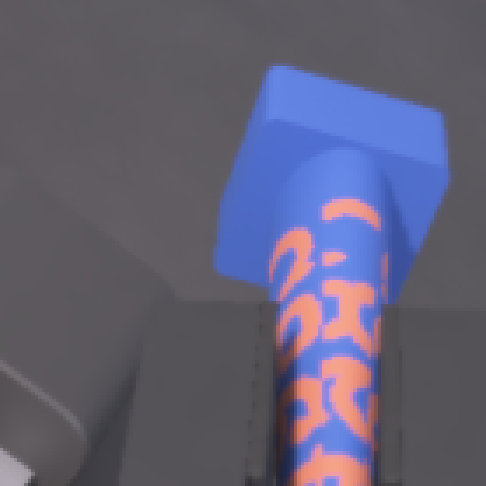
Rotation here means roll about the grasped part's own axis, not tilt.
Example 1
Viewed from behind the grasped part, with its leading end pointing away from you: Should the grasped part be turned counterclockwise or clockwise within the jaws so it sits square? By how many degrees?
counterclockwise, 17°
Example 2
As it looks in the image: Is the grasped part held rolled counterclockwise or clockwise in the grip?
clockwise
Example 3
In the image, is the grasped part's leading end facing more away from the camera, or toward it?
away
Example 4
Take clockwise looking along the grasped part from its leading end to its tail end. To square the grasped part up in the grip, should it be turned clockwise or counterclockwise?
clockwise
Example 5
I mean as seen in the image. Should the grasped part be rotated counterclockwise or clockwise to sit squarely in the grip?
counterclockwise
